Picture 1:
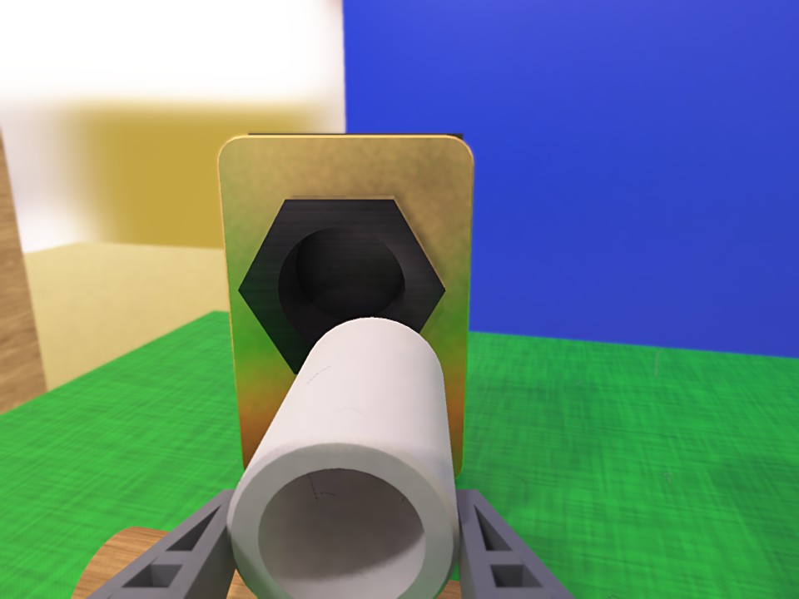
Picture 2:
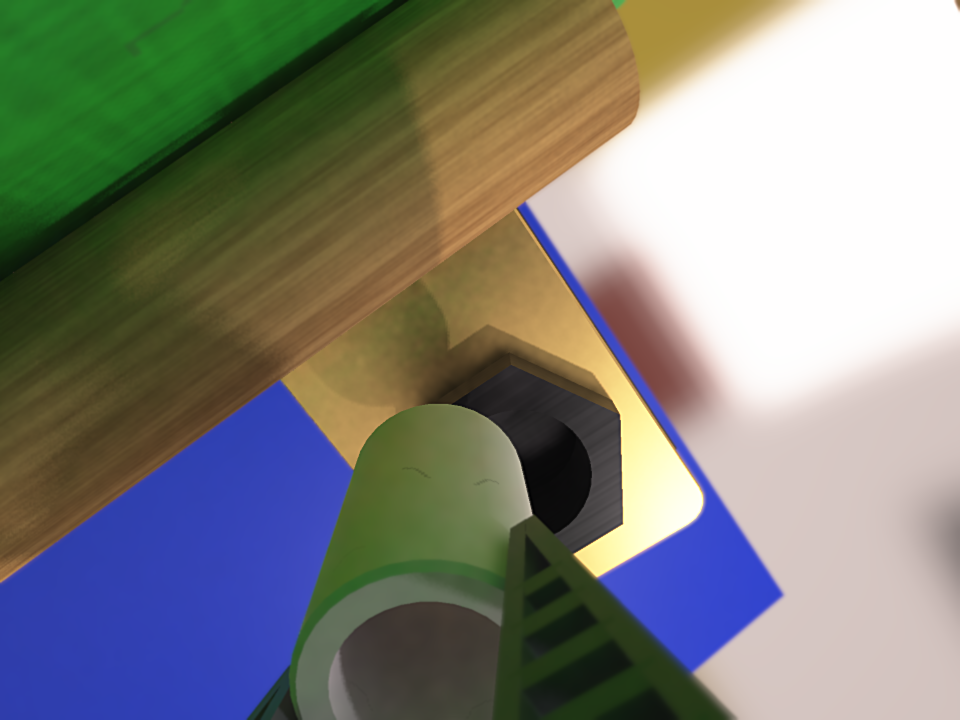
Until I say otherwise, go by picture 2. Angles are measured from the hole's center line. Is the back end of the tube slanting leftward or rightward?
It slants rightward.
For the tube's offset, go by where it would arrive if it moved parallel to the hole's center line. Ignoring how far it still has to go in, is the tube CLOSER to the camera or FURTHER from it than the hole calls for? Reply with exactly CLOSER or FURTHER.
CLOSER
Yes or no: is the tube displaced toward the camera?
Yes
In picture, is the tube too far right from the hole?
No
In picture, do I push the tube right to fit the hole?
Yes
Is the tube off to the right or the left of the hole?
It's off to the left.
